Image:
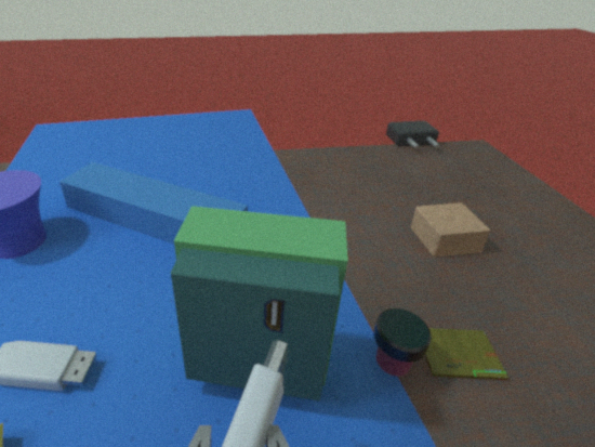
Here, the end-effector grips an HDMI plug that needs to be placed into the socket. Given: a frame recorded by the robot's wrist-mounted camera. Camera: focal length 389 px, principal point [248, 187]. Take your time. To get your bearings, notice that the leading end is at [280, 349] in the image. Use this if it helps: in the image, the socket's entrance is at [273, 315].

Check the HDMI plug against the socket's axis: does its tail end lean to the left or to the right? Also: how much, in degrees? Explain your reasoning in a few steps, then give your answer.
Leading end at [280, 349]
20 mm back along its center line: [255, 416]
If it were straight, that would be at [272, 415]
The difference has a component of 17.0 px to the left
At about 3.7 px/mm, that's 17.0 / 3.7 = 4.6 mm
Its tail end leans asin(4.6 / 20) = 13° that way, so its leading end points to the right
Final answer: Left, 13 deg

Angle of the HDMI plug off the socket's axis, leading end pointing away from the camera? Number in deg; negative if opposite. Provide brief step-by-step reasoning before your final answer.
If it were straight, the HDMI plug would be seen about 55° from end-on
It's seen about 70° from end-on
Its tail end leans 70 - 55 = 15° further from the camera, so its leading end points nearer to the camera
Final answer: -15

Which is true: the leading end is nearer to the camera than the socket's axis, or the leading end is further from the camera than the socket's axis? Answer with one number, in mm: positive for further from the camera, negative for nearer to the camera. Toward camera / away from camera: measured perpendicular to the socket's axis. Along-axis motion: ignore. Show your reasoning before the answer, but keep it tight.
Leading end at [280, 349], socket at [273, 315]
Gap along the axis ≈ 11.2 mm
Pushed straight in, it lands at [283, 320]
Its miss has a component of 2.7 px further from the camera
Scale that way ≈ 1.99 px/mm
Offset = 2.7 / 1.99 = 1.4 mm
Final answer: 1.4

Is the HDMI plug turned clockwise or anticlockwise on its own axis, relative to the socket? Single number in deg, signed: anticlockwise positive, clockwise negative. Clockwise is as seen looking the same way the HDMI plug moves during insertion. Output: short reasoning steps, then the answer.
Across its leading end, its midline runs from [273, 346] to [287, 352]
Matched to the socket, that would run from [273, 346] to [287, 352]
So it's rolled about 0°
Final answer: 0
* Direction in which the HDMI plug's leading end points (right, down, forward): [0.39, -0.68, 0.62]
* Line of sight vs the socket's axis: 51 deg
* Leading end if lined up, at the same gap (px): [269, 344]
